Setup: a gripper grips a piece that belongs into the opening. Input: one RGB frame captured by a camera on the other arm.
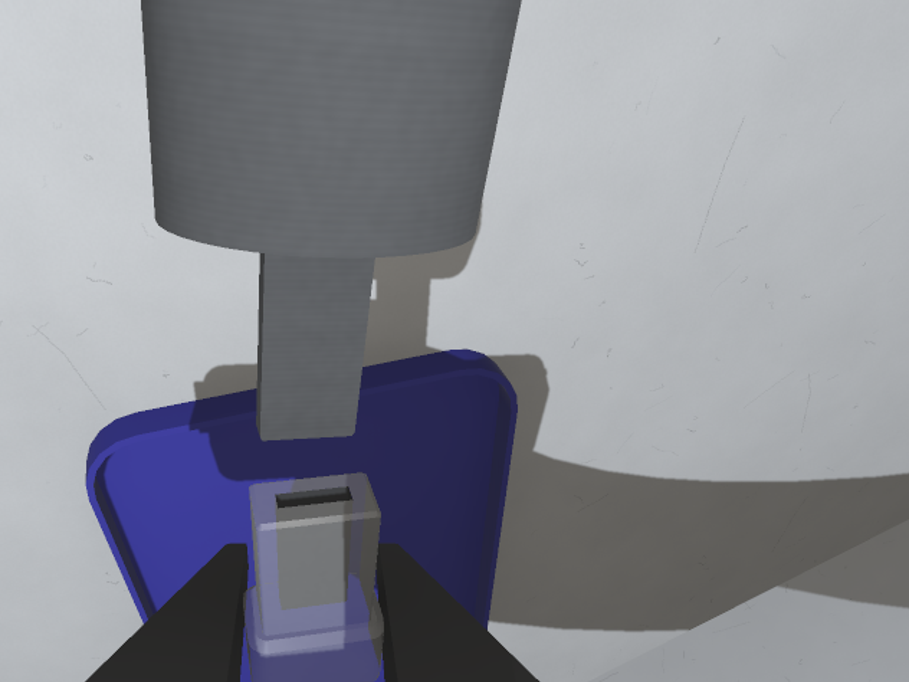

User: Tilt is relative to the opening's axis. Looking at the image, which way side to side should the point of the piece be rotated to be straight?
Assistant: Right

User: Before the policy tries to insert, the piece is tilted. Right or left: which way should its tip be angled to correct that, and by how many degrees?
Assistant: Right, 3 degrees

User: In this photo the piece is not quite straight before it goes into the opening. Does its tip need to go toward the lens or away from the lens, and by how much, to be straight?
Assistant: Away from the lens, 5°

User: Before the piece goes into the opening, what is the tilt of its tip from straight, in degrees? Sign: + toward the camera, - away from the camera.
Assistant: +5°

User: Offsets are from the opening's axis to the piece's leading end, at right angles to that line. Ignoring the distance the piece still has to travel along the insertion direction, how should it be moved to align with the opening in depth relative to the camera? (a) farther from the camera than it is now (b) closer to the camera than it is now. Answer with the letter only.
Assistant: a

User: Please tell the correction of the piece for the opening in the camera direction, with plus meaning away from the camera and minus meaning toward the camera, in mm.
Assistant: +8 mm

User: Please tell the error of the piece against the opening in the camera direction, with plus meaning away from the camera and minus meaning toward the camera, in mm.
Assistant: -8 mm

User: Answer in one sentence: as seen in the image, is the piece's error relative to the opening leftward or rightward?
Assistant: Its error is leftward.

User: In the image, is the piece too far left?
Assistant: Yes
